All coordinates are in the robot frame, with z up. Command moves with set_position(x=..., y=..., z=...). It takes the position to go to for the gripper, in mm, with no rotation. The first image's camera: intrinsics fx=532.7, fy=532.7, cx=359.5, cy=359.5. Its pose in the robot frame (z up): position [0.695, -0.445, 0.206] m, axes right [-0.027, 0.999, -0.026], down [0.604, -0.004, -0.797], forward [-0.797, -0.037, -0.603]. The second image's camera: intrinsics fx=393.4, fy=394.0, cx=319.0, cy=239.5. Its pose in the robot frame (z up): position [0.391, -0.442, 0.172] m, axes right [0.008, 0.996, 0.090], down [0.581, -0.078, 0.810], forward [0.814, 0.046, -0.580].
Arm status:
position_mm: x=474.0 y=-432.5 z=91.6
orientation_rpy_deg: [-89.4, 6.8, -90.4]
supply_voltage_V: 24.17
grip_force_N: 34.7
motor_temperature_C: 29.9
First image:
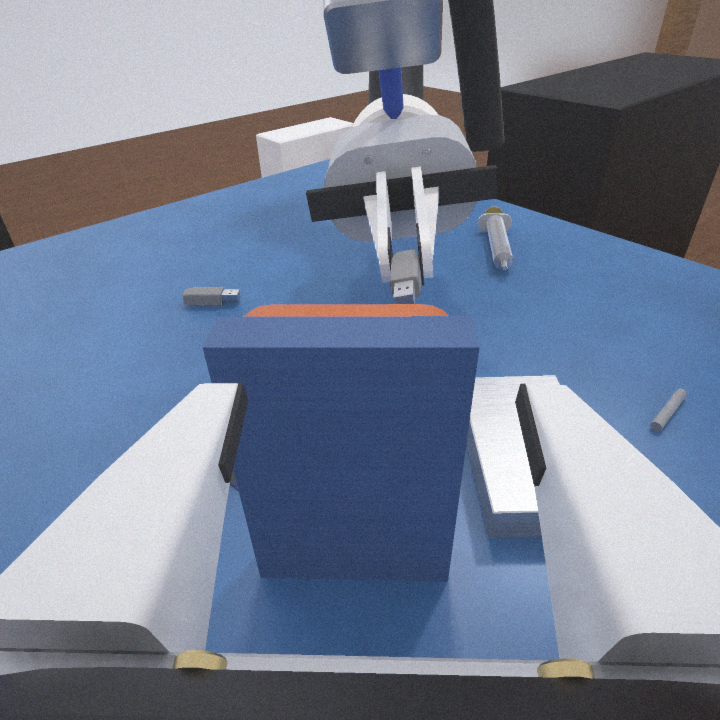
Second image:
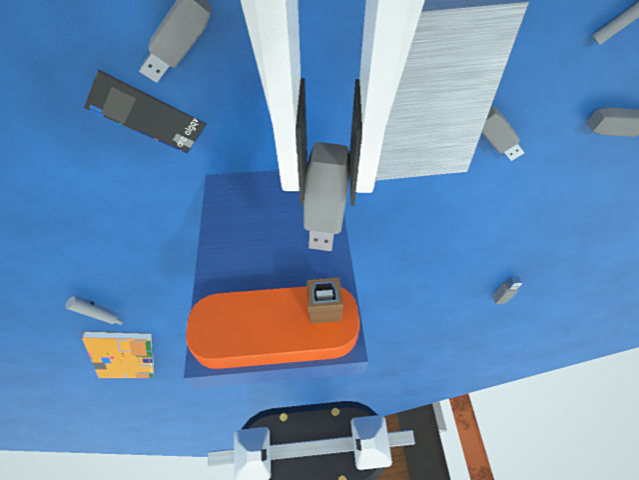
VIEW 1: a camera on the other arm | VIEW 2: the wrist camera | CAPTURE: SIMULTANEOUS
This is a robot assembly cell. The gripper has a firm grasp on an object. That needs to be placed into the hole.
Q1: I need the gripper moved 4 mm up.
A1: set_position(x=474.0, y=-432.5, z=95.6)

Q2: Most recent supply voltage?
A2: 24.17 V

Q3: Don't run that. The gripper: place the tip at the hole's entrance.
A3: set_position(x=499.8, y=-431.9, z=98.0)
